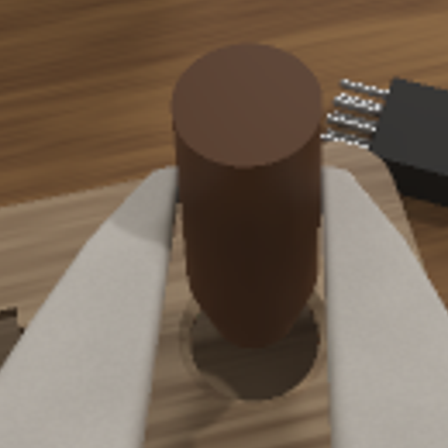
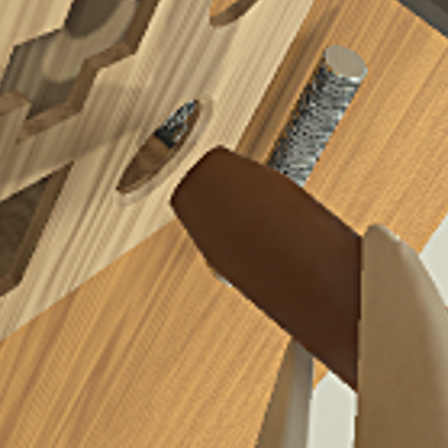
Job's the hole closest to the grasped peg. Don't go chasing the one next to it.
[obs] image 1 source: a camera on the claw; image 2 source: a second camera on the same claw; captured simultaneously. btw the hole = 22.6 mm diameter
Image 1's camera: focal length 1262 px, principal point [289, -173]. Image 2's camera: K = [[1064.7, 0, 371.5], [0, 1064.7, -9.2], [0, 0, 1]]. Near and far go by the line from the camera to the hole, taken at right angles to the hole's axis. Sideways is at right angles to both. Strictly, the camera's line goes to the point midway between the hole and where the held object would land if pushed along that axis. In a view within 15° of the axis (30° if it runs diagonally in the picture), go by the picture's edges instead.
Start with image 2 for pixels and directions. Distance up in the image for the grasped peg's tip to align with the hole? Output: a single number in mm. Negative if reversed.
-0.2
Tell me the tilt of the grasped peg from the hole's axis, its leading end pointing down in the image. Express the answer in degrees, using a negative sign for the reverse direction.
0
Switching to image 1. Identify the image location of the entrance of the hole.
[254, 333]
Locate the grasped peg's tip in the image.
[254, 307]
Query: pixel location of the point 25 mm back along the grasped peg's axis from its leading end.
[251, 225]
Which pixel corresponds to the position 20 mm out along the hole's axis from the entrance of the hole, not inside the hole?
[252, 271]
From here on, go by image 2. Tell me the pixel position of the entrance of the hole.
[165, 151]
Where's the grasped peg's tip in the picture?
[196, 176]
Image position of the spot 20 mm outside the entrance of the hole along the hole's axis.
[244, 218]
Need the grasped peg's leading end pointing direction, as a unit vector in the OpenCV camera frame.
[-0.78, -0.58, 0.24]
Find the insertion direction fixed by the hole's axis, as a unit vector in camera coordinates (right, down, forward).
[-0.78, -0.58, 0.24]
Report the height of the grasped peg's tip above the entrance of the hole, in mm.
7.7
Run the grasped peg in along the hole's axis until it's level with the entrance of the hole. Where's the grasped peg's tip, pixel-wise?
[166, 150]
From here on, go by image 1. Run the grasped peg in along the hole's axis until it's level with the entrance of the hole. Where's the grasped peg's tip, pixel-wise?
[254, 330]
